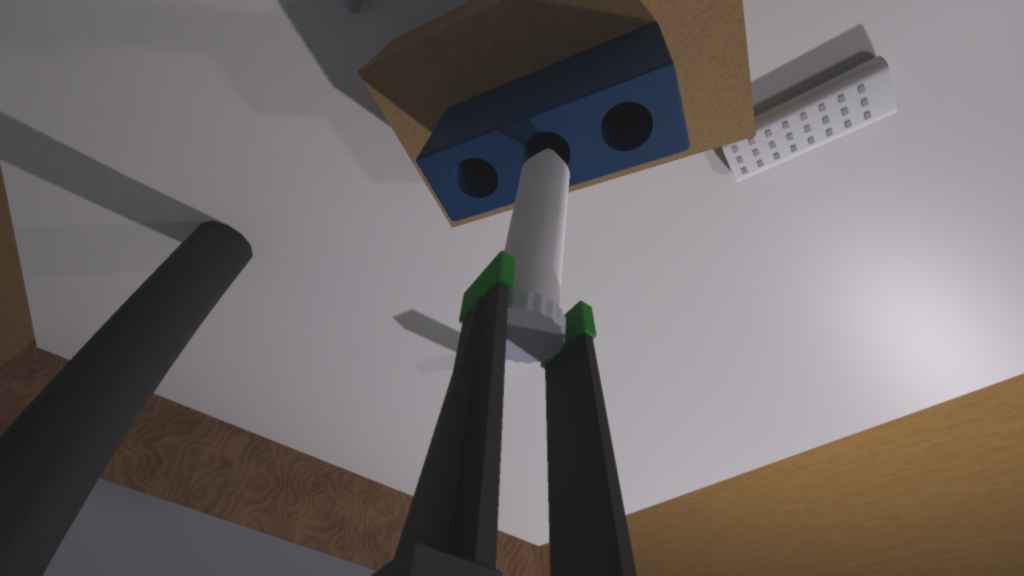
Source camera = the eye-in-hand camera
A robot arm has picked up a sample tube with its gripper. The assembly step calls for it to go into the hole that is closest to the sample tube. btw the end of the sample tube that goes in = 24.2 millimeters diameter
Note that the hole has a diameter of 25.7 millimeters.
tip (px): (548, 153)
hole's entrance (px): (546, 154)
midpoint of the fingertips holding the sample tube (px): (528, 300)
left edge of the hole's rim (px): (522, 151)
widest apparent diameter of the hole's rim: 48 px
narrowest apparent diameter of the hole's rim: 44 px
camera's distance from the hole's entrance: 25.8 cm
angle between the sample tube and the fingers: 9.8°
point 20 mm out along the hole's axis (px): (543, 172)
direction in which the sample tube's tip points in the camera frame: [0.14, -0.70, 0.70]
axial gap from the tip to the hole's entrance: 0.2 mm
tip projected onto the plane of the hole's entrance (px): (548, 153)
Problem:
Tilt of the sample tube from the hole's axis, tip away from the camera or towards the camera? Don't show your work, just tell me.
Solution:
towards
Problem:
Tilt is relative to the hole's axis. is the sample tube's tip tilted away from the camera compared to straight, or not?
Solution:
no
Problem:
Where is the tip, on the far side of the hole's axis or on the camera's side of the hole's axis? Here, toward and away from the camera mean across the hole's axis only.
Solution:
camera's side
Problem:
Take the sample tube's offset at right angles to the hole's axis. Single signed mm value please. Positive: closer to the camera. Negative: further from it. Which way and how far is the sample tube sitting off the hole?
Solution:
0.9
